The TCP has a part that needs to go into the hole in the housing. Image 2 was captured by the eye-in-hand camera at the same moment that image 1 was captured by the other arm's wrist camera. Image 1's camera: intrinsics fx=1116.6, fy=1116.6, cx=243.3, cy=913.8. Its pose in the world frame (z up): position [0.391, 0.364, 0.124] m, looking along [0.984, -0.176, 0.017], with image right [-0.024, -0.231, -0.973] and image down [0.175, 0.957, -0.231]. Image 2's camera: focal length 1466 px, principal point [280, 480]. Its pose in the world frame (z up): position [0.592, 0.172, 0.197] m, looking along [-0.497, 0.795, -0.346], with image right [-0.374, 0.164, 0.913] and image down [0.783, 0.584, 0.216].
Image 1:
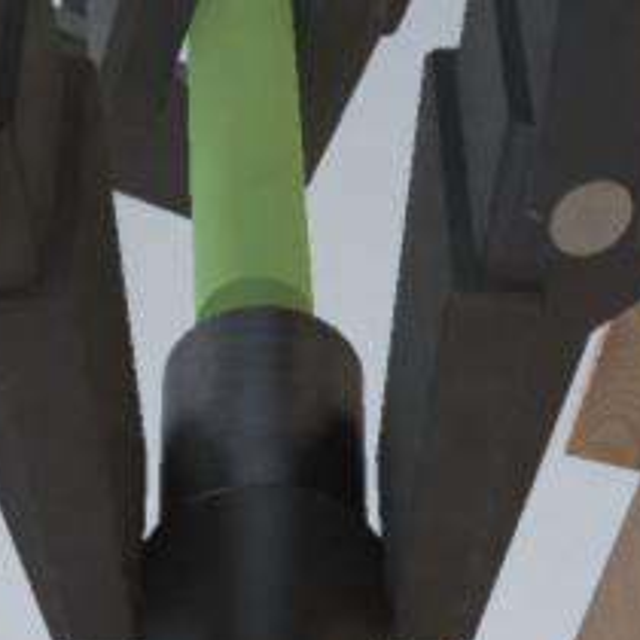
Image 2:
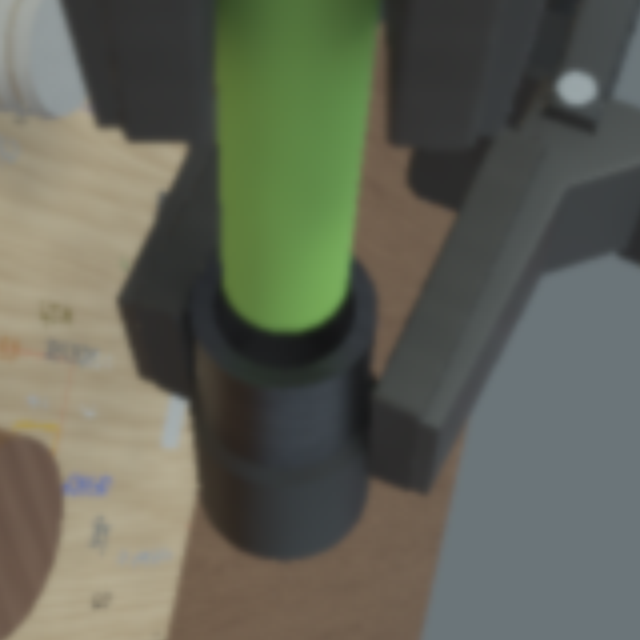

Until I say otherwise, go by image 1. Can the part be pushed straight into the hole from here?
Not yet. Swing the part's tail end 2° right and 3° toward the camera, pivoting on its tip. Move the part 1.7 mm toward the camera. Then slide it straight in.
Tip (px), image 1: [255, 341]
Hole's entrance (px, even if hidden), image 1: [262, 386]
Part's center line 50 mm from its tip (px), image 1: [239, 26]
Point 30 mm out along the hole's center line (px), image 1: [263, 165]
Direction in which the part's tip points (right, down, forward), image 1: [0.04, 0.94, -0.33]
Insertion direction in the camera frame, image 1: [-0.01, 0.96, -0.29]
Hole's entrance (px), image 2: [284, 306]
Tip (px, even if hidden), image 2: [284, 284]
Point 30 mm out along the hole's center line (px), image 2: [285, 133]
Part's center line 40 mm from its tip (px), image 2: [295, 39]
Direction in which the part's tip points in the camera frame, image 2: [-0.02, 0.37, 0.93]
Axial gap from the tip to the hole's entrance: 7.5 mm
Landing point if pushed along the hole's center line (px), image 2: [284, 321]
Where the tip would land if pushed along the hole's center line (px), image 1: [255, 398]
